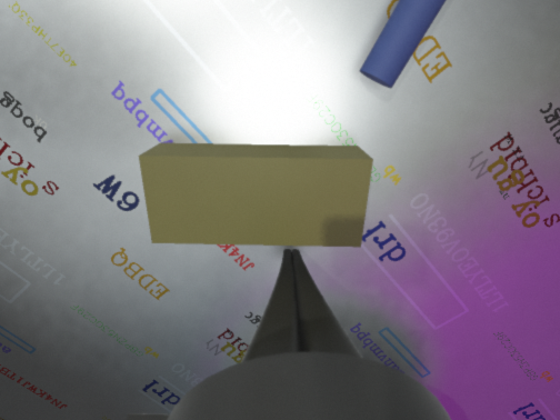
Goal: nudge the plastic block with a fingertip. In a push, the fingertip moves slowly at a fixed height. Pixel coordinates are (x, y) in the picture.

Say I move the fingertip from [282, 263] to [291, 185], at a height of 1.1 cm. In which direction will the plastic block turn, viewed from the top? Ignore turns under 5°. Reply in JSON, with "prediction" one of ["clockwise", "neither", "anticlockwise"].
{"prediction": "anticlockwise"}
